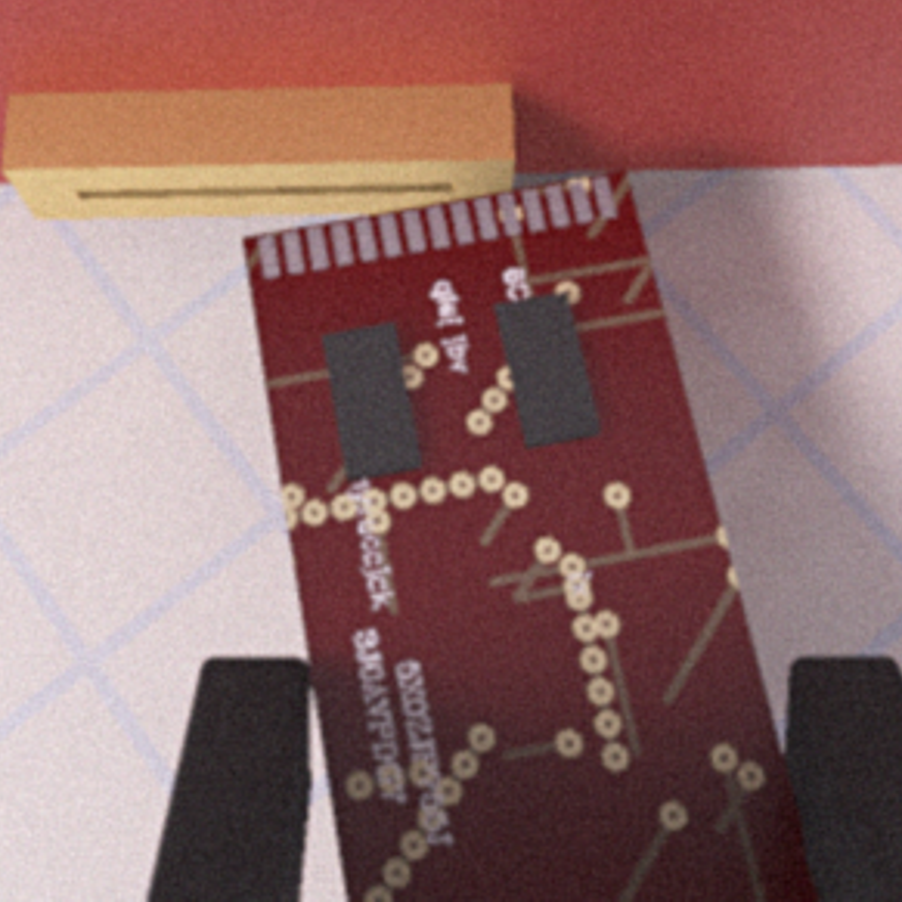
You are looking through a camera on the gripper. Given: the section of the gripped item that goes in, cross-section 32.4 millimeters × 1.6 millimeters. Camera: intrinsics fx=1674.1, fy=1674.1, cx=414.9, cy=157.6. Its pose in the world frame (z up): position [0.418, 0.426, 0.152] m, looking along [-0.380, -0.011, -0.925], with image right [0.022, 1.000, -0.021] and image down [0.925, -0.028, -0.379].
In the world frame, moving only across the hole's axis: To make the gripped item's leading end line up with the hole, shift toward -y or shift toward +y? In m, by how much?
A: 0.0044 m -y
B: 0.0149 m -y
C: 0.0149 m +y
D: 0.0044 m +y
B
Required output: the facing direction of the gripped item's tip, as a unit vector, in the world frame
[-0.99, -0.17, -0.04]
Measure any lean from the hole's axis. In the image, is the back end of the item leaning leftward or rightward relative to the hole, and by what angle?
Rightward, 10°
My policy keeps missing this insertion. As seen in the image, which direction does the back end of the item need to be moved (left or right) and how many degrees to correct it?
Left, 10 degrees
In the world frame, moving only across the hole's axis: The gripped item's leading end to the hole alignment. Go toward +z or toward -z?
-z
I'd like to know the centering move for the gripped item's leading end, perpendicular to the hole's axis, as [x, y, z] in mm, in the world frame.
[-0.1, -14.9, -6.3]
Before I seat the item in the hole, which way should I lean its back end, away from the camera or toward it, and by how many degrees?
Away from the camera, by 3 degrees.
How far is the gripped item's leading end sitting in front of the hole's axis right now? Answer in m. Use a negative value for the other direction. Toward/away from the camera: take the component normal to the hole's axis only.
0.0071
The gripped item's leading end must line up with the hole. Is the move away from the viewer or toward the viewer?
away
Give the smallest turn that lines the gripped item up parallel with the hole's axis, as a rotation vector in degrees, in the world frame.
[0, 3, -10]
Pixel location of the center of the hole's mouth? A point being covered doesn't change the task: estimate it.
[265, 191]
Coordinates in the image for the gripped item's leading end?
[435, 205]
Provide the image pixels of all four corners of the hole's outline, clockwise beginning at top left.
[74, 190], [453, 183], [453, 191], [79, 199]
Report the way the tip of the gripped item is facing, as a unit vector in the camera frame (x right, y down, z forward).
[-0.19, -0.89, 0.42]
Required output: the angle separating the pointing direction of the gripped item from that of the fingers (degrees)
52
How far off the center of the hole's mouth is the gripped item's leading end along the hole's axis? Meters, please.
0.0040 m
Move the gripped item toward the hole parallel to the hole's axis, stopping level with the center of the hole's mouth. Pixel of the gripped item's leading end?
[434, 160]
